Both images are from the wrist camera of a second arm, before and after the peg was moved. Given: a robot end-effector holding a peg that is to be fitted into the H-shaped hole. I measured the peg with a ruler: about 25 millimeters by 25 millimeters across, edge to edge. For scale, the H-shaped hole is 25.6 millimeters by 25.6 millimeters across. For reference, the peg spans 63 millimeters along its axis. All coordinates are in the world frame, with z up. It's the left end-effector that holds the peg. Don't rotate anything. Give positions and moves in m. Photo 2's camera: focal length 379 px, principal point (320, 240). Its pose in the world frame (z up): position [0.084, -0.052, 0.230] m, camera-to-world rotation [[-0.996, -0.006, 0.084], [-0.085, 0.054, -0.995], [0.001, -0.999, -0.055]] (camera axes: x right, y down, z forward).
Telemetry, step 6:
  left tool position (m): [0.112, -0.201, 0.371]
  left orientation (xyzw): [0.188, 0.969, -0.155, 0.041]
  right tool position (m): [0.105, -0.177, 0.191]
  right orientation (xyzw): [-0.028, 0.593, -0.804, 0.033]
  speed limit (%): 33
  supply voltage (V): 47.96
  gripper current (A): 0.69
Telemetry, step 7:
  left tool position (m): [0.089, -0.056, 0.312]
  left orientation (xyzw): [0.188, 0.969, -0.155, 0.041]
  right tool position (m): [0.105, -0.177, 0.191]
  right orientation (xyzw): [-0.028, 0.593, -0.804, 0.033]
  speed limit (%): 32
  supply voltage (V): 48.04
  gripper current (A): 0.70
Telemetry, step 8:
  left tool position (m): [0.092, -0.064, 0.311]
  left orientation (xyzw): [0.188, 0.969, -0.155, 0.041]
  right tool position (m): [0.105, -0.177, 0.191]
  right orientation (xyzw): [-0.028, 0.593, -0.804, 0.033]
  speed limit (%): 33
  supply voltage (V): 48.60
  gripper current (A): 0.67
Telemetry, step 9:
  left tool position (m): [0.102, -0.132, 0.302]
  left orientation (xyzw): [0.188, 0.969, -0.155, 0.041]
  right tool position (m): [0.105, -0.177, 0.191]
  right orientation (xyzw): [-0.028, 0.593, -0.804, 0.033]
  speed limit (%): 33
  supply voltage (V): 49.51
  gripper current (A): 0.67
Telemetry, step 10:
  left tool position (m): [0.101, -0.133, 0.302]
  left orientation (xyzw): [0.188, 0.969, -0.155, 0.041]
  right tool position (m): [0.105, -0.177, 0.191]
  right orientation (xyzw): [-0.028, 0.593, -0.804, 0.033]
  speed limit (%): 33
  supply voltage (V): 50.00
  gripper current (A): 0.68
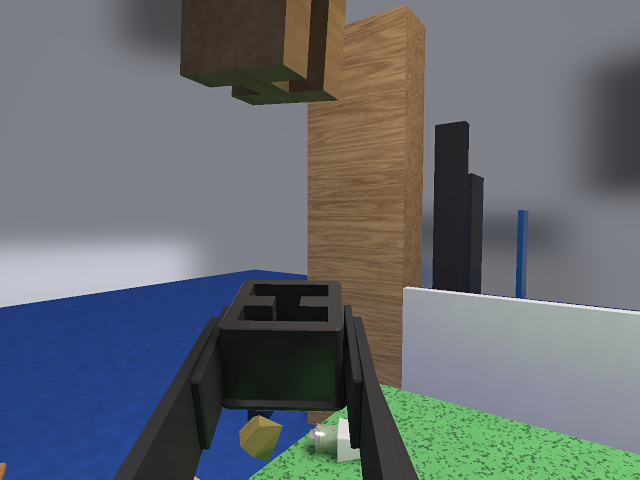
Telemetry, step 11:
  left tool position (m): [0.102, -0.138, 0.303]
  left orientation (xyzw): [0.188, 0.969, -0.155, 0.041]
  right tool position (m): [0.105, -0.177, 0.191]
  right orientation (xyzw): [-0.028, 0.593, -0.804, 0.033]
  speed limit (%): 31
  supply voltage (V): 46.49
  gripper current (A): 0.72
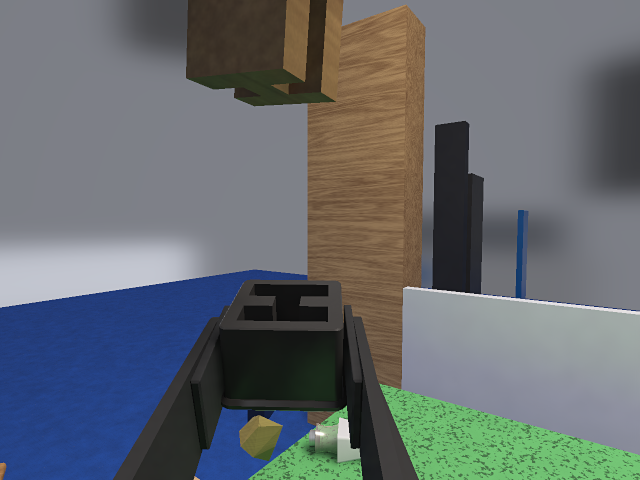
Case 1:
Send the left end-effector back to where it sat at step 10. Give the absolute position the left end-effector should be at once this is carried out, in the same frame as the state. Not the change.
[0.101, -0.133, 0.302]
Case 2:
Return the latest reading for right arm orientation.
[-0.028, 0.593, -0.804, 0.033]
